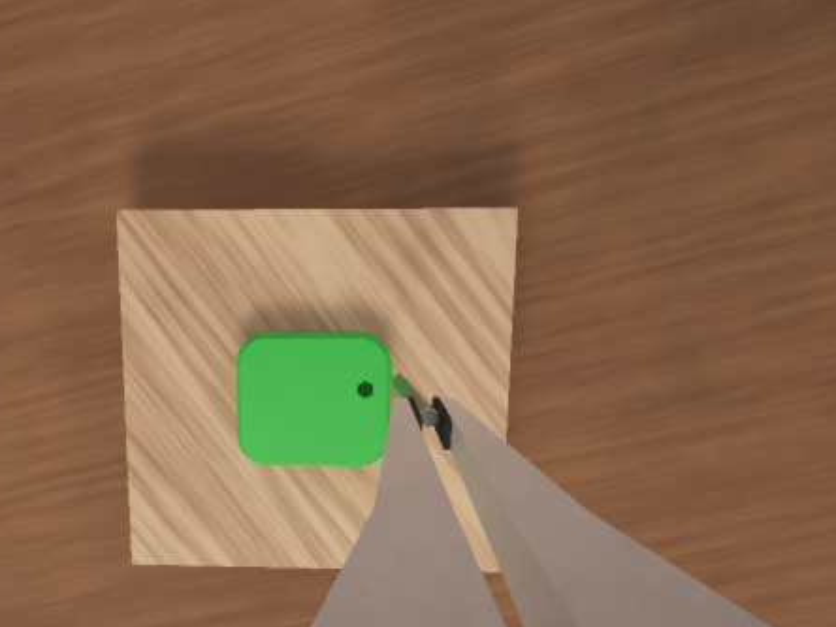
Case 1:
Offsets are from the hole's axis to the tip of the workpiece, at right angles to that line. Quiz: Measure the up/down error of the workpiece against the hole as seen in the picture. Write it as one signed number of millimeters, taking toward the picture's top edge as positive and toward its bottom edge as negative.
+5.5 mm

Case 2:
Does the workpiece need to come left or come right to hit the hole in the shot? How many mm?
Left, 9.5 mm

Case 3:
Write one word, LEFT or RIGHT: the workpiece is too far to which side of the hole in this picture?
RIGHT

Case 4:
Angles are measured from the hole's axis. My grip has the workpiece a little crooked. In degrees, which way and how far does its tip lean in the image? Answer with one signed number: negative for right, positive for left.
2°

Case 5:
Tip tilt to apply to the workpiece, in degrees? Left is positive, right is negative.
-2°

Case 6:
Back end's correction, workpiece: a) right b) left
b
